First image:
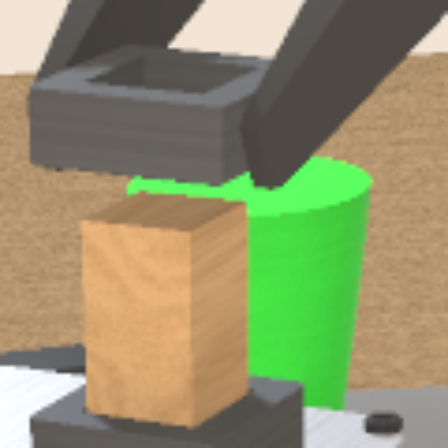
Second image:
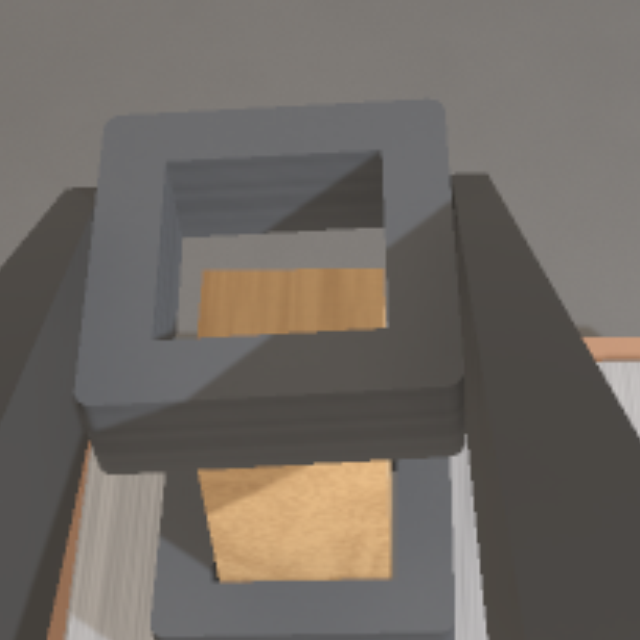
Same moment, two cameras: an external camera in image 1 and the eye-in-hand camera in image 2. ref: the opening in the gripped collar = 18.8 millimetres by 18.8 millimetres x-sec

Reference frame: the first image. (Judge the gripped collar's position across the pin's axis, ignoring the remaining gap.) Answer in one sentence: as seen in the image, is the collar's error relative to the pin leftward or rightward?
Its error is rightward.
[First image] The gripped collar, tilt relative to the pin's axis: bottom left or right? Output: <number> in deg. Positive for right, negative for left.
-2
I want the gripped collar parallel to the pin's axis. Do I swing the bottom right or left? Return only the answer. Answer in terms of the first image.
right
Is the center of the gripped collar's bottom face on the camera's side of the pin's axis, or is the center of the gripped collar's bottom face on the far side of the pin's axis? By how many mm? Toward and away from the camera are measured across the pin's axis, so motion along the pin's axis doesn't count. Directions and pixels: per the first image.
2.2 mm to the far side
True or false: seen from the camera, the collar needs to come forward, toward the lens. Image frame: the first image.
True
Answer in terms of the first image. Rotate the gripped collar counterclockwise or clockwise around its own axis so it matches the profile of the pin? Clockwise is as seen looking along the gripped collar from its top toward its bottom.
clockwise
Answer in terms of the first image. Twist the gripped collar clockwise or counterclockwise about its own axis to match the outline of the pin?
clockwise
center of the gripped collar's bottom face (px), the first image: [171, 152]
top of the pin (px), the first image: [164, 210]
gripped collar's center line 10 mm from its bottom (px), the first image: [172, 81]
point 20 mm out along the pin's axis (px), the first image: [161, 69]
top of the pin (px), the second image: [290, 343]
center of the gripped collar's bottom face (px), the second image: [283, 316]
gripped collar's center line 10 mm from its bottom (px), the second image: [273, 247]
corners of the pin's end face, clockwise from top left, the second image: [202, 270], [384, 267], [384, 422], [188, 426]
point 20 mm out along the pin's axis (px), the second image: [275, 206]
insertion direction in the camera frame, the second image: [0.01, 0.68, 0.73]
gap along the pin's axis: 7.8 mm
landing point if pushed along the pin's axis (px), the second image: [289, 366]
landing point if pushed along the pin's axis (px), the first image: [172, 206]
